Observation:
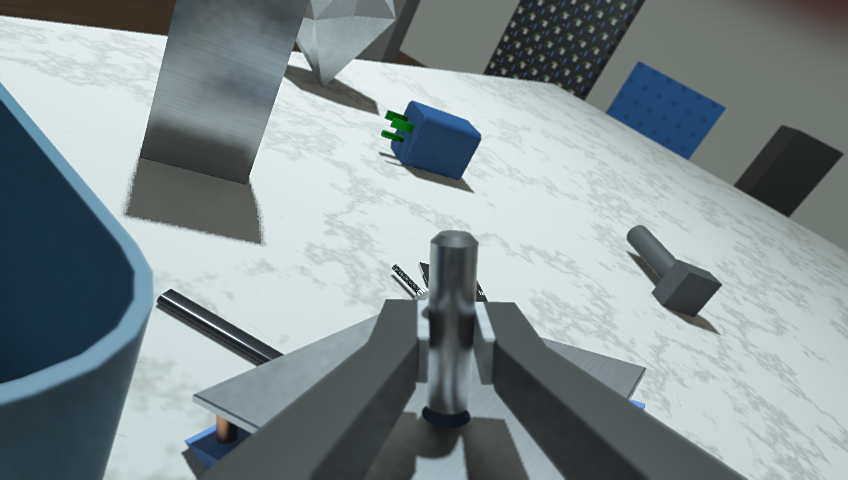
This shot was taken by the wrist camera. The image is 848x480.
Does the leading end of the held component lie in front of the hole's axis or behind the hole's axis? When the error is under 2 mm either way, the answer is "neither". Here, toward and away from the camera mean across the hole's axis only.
neither
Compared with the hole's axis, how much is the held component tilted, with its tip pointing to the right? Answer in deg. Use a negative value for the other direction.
3
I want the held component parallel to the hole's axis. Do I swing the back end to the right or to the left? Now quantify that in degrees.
right, 3°
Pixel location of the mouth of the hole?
(446, 414)
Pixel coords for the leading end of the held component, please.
(446, 408)
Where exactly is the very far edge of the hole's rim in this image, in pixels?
(447, 401)
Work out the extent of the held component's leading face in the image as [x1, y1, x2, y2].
[432, 401, 461, 416]
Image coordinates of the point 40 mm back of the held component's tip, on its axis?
(454, 247)
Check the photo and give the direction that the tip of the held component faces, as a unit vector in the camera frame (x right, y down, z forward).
[-0.03, 0.97, 0.24]
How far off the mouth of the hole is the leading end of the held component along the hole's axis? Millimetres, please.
1.2 mm
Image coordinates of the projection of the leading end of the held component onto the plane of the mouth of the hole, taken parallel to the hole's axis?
(446, 413)
